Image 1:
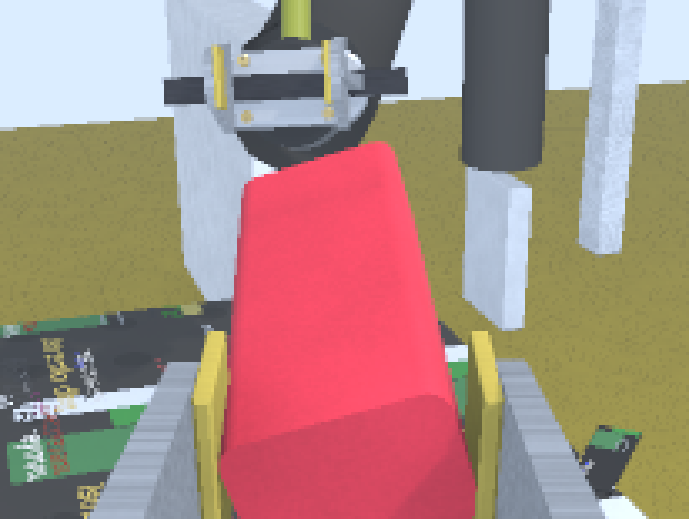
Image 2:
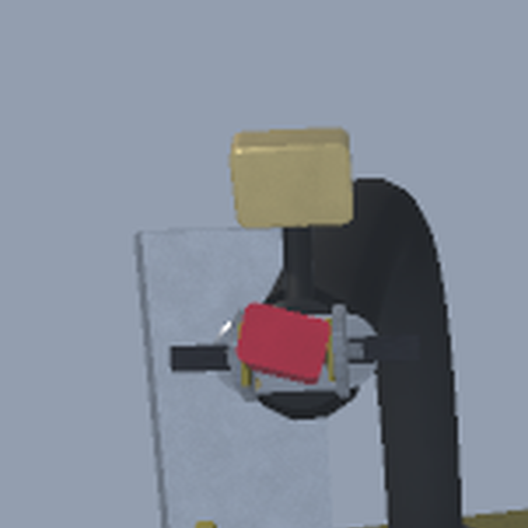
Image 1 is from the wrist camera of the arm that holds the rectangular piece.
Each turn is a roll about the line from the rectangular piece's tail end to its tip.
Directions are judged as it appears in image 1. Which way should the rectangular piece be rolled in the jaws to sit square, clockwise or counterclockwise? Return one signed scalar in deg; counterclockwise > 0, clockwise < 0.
-17
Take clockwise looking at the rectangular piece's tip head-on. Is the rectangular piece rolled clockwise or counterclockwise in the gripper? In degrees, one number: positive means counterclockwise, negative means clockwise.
-17
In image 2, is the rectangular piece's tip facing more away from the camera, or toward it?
toward
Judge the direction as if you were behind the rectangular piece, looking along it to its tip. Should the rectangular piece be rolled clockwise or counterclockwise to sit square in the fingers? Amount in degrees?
17 deg clockwise
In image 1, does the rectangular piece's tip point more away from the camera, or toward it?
away
